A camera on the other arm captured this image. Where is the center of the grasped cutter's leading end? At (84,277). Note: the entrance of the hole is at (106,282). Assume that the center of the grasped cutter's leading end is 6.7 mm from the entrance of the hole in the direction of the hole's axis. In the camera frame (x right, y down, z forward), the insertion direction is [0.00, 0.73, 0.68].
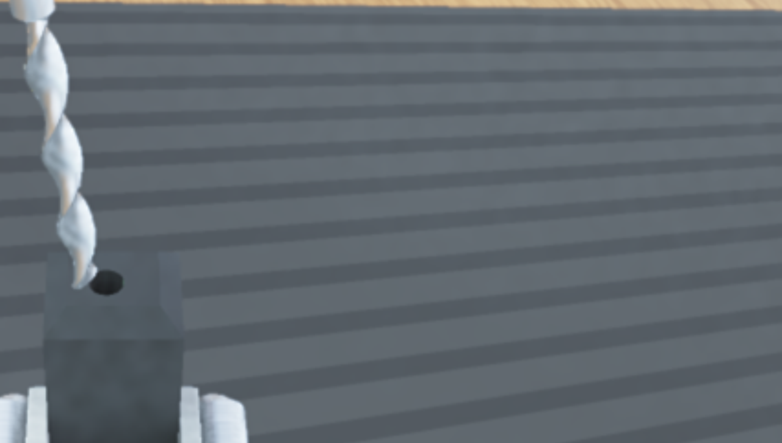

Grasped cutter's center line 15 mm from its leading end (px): (58,139)
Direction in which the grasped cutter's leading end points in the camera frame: [0.12, 0.73, 0.67]
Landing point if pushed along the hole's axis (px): (85,331)
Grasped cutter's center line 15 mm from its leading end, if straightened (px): (81,139)
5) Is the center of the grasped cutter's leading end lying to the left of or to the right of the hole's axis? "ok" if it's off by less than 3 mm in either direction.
ok
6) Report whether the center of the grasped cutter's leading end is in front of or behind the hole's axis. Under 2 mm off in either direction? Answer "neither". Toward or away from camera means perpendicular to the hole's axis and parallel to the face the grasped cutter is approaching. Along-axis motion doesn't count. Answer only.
In front
